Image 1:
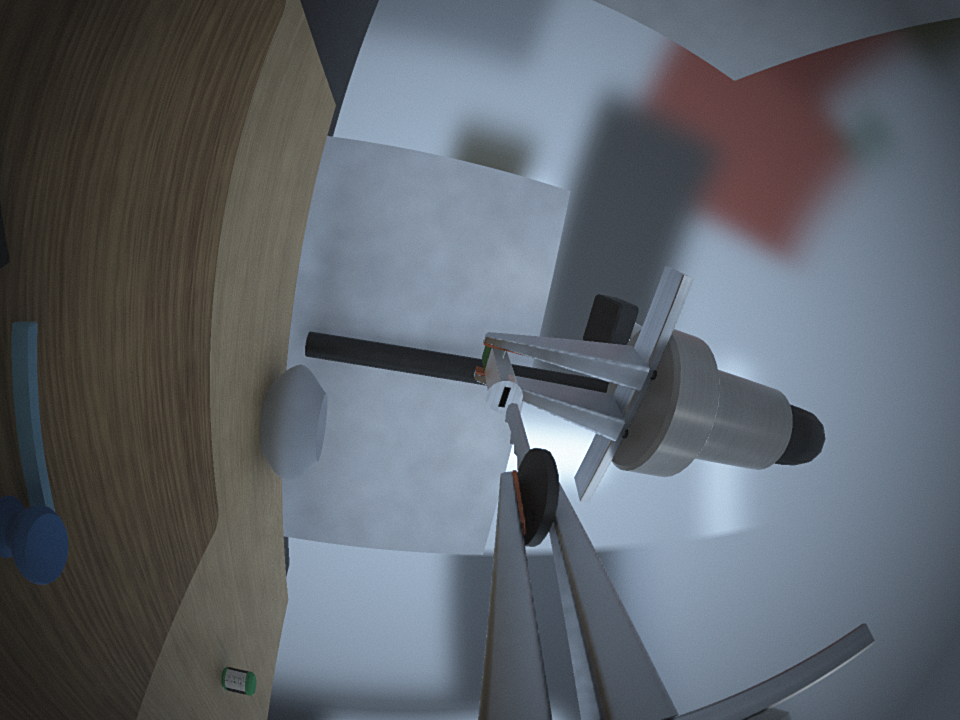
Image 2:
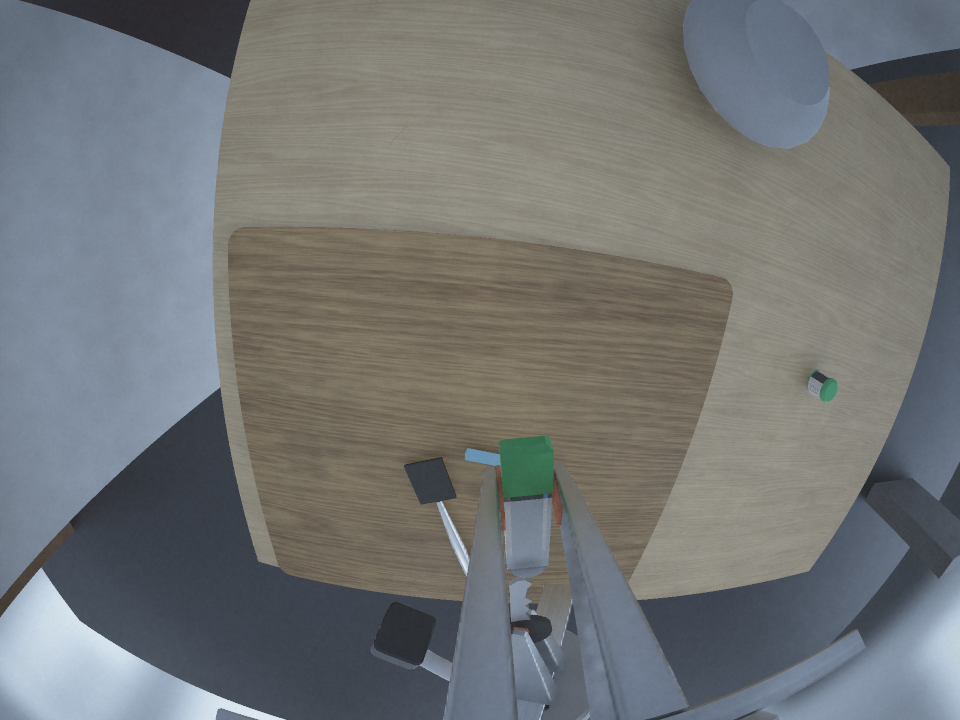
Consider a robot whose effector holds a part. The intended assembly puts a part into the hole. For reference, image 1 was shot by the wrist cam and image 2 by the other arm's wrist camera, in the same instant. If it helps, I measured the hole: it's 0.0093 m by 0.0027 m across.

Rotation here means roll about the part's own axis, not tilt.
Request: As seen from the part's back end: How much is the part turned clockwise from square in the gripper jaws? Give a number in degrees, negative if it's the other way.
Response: 21
